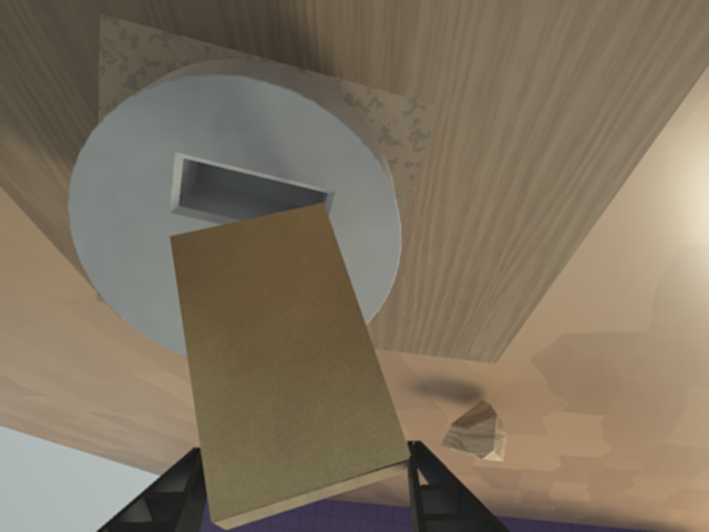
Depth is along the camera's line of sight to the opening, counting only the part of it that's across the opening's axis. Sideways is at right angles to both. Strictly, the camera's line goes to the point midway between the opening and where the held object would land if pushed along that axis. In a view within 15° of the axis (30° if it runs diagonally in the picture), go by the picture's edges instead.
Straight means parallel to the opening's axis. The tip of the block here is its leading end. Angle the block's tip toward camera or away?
away
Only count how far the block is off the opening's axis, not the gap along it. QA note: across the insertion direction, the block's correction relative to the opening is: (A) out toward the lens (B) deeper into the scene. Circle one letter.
A
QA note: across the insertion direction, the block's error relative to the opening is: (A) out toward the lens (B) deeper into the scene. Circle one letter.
B
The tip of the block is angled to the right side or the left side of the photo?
It is angled to the left side.
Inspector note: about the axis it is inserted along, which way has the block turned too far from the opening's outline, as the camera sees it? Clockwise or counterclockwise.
counterclockwise
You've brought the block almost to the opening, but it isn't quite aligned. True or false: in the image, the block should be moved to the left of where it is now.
True
